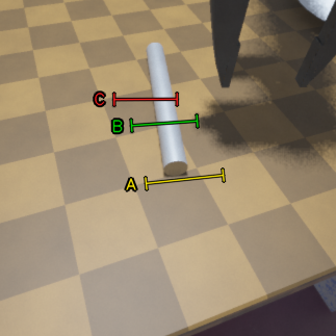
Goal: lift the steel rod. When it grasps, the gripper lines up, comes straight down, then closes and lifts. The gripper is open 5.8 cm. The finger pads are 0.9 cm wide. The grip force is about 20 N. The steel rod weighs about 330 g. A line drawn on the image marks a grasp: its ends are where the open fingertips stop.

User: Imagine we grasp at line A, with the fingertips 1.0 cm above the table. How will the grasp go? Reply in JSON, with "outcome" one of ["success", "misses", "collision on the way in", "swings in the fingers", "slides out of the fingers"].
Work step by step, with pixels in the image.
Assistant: Open fingertips: (146, 183) and (223, 175)
Way in: clear.
Between the pads: nothing. They close 0.6 cm to the side of it.
Answer: {"outcome": "misses"}
